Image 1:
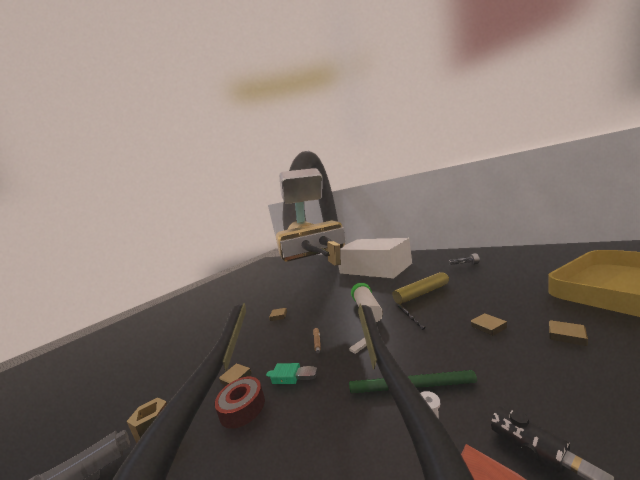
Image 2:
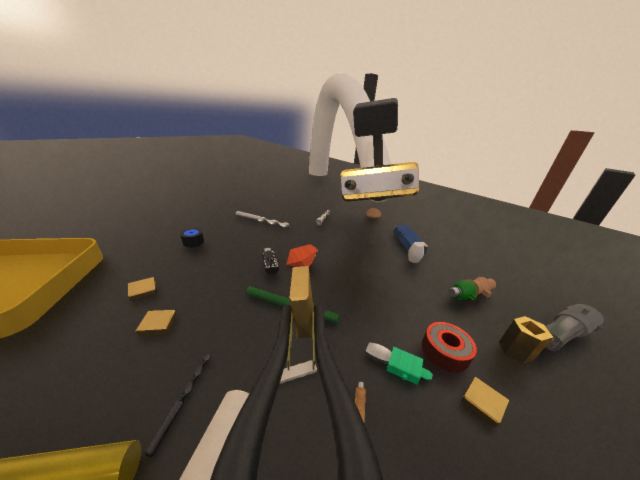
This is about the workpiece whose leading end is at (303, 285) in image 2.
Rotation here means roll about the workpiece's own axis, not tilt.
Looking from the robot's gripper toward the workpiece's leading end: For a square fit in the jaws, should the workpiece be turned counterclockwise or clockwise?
clockwise
